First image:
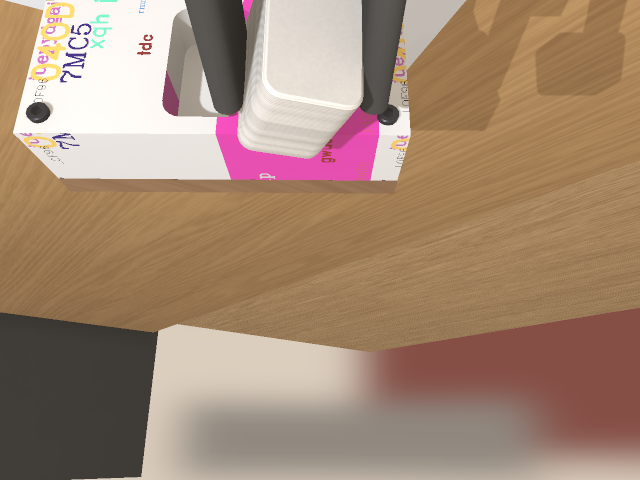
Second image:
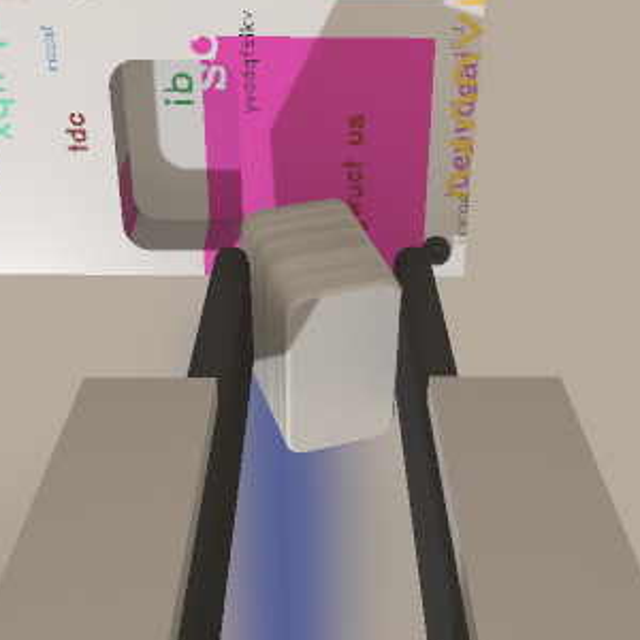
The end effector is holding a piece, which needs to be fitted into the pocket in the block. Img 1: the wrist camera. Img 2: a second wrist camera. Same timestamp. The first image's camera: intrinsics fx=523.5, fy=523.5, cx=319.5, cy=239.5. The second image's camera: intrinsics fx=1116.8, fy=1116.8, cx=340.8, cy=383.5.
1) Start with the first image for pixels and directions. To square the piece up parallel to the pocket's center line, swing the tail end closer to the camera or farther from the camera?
farther
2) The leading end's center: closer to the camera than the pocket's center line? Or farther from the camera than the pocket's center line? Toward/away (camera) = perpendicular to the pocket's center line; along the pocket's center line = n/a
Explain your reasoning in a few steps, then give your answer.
The first image: leading end at (281, 89), pocket at (209, 59)
The second image: leading end at (294, 282), pocket at (178, 159)
Let g be the gap along the axis, d the offset away from the first image's camera, and s the offset to the right in the first image
s ≈ 15.8 mm
In the first image it looks -9.9 mm out along the axis: 0.66 g + 0.75 d - 0.06 s = -9.9
In the second image it looks 14.1 mm out along the axis: 0.38 g - 0.79 d - 0.49 s = 14.1
Solving: g = 11.5 mm, d = -22.1 mm
So: closer
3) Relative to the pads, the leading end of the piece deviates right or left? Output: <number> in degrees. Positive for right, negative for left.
-19
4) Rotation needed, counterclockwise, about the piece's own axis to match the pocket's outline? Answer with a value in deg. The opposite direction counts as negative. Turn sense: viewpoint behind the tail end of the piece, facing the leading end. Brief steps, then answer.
Across its leading end, its midline runs from (243, 82) to (318, 96)
Matched to the pocket, that would run from (243, 82) to (318, 96)
So it's rolled about 0°
So: 0
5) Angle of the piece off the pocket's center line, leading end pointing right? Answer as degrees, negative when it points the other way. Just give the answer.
-16
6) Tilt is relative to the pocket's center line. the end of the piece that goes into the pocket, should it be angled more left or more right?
right
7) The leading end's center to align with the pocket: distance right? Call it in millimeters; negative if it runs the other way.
-15.8
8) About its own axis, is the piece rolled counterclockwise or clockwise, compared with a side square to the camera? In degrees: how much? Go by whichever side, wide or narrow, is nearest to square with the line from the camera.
counterclockwise, 22°
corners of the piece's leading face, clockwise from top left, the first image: (246, 21), (319, 37), (316, 158), (239, 147)
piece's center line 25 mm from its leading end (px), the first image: (315, 25)
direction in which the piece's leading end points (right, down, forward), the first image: [-0.32, 0.21, 0.92]
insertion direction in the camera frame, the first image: [0.00, 0.36, 0.93]
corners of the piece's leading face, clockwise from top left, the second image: (243, 213), (345, 197), (339, 343), (247, 360)
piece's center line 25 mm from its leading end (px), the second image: (342, 368)
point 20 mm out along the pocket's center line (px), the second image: (165, 205)
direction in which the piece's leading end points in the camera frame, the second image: [-0.33, -0.61, 0.72]
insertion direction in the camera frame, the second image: [-0.02, -0.54, 0.84]
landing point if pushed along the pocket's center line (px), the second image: (295, 253)
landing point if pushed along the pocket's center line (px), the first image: (284, 118)
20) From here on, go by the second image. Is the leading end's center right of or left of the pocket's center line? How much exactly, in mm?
right, 23.2 mm
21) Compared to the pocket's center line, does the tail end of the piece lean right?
yes
